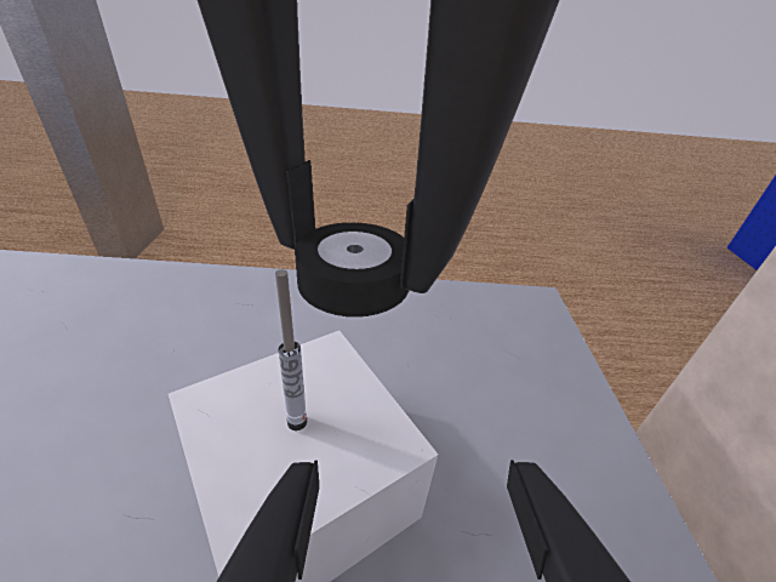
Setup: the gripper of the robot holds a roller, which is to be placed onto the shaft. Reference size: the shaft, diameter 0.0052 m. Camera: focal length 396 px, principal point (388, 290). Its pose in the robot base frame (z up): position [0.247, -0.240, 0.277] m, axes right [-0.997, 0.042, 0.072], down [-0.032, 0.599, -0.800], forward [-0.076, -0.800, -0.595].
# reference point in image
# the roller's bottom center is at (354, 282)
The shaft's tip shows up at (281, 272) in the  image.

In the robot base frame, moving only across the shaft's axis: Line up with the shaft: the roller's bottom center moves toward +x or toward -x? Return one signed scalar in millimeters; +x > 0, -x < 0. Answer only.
31
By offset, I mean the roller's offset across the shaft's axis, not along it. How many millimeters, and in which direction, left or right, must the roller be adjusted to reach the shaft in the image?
28 mm, left
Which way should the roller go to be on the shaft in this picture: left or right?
left
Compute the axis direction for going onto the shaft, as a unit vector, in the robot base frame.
[0.00, 0.00, -1.00]
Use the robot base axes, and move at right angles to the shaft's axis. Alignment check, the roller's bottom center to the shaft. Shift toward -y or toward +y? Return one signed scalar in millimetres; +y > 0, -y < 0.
-20
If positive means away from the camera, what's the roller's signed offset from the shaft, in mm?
-24 mm
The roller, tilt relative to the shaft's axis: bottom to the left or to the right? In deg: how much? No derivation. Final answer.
0 deg
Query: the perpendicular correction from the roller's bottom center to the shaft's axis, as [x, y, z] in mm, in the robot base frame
[30.9, -20.4, 0.0]
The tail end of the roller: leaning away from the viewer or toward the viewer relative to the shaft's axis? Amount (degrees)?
1 deg away
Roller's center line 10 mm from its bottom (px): (354, 259)
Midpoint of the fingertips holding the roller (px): (354, 262)
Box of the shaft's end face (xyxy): [275, 269, 287, 276]
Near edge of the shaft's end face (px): (281, 276)
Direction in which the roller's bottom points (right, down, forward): [-0.07, 0.81, 0.59]
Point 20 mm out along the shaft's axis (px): (276, 230)
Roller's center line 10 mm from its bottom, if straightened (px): (354, 259)
